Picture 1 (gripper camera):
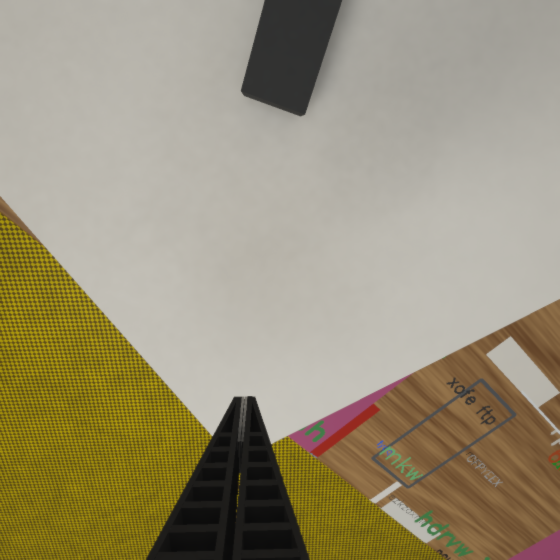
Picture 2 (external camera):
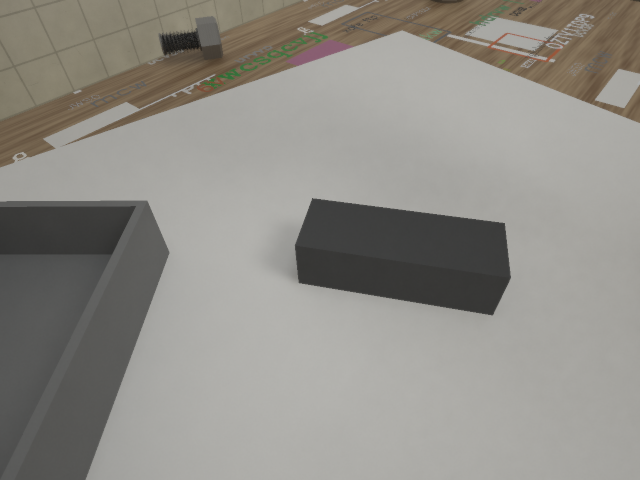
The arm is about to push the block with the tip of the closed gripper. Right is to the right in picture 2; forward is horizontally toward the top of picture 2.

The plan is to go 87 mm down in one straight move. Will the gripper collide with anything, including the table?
No
